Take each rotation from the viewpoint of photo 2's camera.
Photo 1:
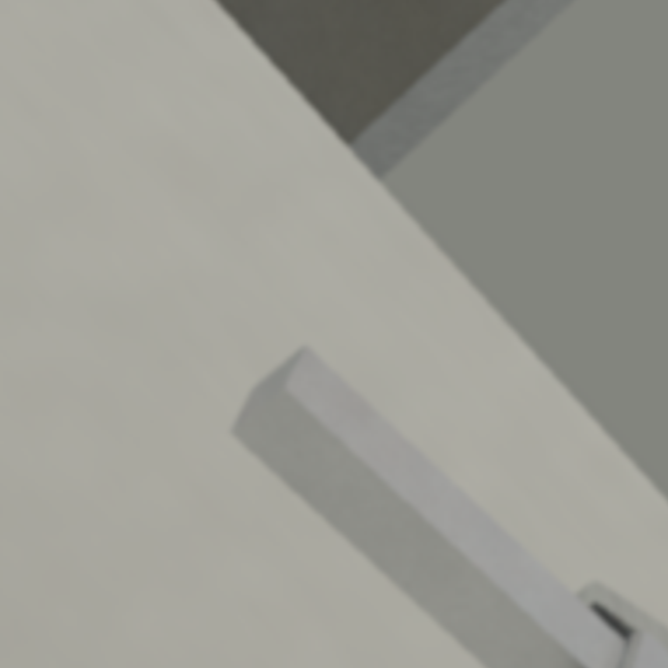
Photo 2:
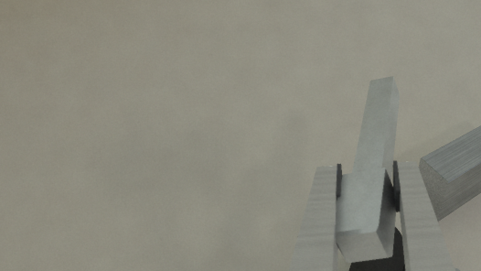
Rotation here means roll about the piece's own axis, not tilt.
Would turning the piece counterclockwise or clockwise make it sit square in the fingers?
clockwise
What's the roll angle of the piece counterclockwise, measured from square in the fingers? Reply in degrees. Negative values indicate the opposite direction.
16
